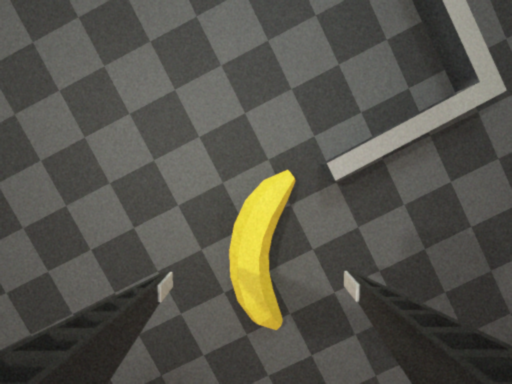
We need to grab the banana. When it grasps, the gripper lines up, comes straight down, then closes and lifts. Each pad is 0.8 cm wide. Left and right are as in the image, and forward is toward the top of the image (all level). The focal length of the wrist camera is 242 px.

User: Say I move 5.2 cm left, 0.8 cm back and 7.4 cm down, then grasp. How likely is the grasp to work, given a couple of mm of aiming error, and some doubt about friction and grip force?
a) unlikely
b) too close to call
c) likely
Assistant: a

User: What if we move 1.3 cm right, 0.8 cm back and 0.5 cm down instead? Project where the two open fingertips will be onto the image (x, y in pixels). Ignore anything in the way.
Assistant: (199, 289) and (363, 288)

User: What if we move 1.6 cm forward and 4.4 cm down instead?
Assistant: (193, 231) and (322, 230)

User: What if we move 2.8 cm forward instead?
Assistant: (171, 228) and (345, 227)

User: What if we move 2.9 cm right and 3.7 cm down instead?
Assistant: (232, 256) and (366, 255)
